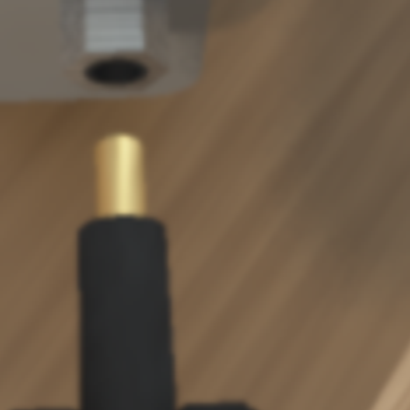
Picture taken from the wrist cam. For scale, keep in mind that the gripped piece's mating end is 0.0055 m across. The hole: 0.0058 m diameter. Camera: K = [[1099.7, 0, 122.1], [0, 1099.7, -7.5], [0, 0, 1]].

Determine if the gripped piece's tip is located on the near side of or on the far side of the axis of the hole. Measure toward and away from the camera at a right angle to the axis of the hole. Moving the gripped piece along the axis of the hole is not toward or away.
far side
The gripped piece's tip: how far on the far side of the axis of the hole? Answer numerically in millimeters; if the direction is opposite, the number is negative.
+4
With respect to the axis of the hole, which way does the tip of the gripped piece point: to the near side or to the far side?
far side
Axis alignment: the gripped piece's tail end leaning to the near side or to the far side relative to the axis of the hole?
near side
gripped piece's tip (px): (118, 141)
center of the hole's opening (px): (115, 72)
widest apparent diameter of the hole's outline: 50 px
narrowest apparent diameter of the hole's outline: 21 px
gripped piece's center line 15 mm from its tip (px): (123, 266)
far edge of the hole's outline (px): (116, 82)
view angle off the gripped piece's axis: 64°
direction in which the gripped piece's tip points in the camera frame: [-0.04, -0.83, 0.56]
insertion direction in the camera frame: [-0.03, -0.88, 0.48]
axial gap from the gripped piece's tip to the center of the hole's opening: 7 mm
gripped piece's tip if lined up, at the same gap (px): (117, 128)
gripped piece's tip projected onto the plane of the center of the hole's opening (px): (116, 86)
